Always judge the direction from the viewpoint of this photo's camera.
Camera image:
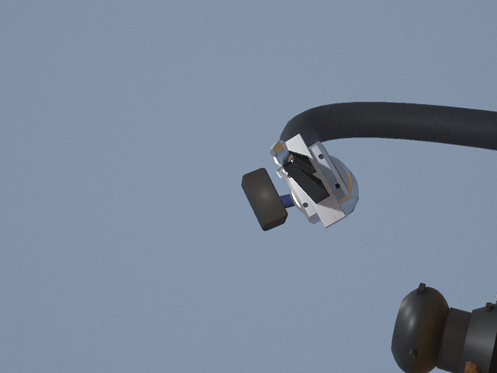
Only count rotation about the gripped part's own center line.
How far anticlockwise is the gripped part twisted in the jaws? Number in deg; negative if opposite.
21
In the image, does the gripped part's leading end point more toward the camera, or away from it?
toward
